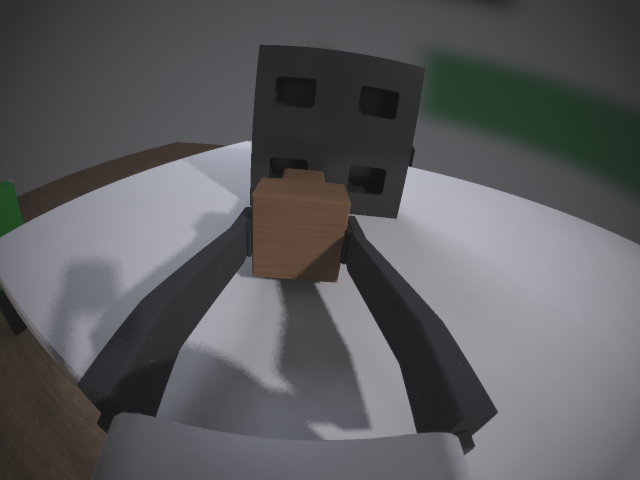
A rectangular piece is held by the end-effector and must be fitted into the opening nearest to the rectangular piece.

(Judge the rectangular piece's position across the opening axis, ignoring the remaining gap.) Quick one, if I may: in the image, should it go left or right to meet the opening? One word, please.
left
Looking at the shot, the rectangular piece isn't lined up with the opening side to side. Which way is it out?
Right
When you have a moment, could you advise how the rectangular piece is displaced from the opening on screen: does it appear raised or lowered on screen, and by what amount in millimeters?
Lowered, 5.6 mm
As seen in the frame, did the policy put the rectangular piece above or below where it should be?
Below
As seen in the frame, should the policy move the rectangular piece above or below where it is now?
Above
